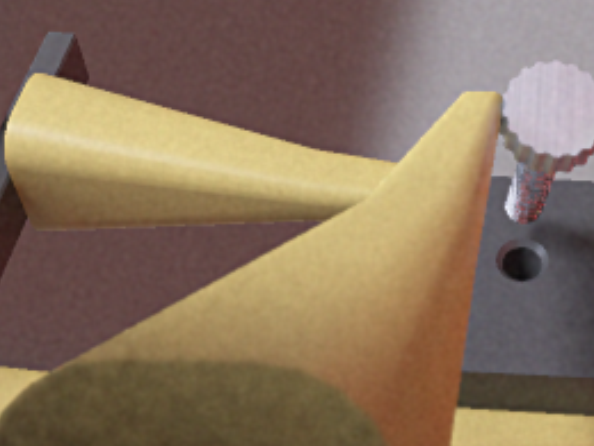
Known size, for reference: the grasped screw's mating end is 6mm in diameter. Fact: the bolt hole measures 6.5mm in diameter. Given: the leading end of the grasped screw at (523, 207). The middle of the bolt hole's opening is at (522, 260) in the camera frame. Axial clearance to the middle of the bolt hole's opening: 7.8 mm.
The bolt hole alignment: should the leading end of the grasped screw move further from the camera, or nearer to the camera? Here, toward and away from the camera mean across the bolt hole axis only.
Nearer
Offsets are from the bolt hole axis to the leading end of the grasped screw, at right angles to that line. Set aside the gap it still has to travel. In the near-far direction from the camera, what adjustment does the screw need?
Move it nearer the camera.
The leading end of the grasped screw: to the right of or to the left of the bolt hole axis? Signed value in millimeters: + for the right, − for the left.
-0.4
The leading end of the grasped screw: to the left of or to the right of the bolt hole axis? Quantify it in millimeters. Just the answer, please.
0.4 mm left
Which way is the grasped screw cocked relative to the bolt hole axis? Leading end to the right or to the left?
Left
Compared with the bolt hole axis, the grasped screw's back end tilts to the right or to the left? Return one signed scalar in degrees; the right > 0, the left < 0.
5
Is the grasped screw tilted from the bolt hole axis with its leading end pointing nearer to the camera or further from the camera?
Further
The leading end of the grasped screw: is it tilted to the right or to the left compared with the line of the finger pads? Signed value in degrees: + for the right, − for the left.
-8
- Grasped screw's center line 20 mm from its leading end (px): (541, 154)
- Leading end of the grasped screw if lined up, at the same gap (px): (524, 231)
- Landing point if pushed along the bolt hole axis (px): (521, 236)
